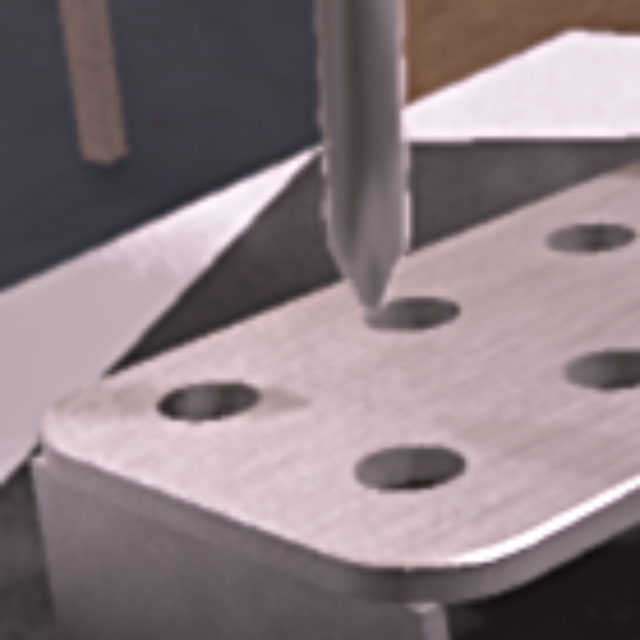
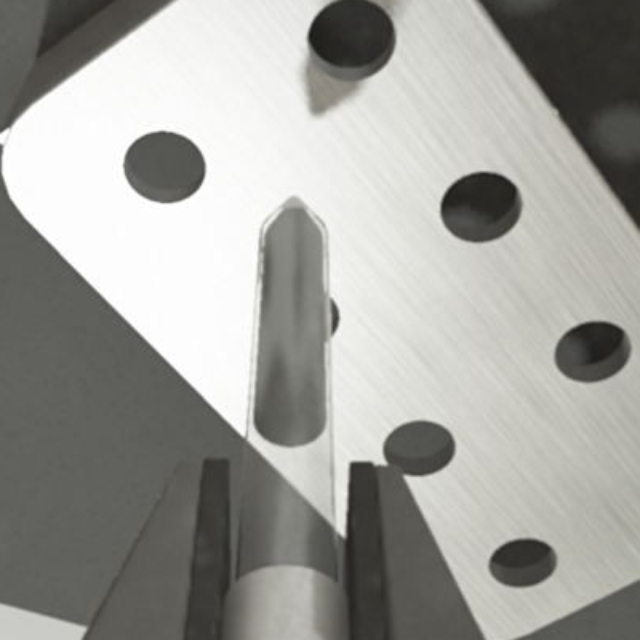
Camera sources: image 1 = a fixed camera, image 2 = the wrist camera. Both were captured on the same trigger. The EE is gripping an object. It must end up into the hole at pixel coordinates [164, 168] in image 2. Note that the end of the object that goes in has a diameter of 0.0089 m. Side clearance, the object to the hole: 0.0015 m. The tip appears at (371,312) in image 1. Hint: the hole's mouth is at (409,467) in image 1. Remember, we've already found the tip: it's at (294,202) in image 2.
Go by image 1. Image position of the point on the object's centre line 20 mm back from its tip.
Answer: (364,135)

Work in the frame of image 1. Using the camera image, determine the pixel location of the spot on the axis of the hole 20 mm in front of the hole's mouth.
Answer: (392,287)

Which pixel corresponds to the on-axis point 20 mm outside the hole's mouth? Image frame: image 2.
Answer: (149,243)

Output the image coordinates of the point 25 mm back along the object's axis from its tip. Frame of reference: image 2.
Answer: (291,321)

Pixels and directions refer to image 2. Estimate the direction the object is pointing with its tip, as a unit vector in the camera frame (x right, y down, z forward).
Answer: [0.00, -0.51, 0.86]

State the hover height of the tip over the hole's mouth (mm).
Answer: 10.9

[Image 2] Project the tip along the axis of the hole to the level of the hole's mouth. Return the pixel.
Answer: (293,163)

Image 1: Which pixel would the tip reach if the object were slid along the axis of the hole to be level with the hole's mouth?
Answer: (380,404)

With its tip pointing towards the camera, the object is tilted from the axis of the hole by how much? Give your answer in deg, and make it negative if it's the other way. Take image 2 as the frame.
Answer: 3

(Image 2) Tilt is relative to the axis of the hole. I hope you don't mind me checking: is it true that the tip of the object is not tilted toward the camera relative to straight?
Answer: No

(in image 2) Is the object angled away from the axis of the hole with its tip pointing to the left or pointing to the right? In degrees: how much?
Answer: 1° right

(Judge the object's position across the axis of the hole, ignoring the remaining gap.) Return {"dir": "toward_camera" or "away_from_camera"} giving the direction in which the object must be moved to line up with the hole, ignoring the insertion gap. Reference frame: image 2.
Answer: {"dir": "away_from_camera"}

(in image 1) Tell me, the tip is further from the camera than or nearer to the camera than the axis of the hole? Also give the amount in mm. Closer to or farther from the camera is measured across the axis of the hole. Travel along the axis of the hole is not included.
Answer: 18.0 mm further

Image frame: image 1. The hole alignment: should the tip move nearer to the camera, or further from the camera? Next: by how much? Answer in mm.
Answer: 18.0 mm nearer
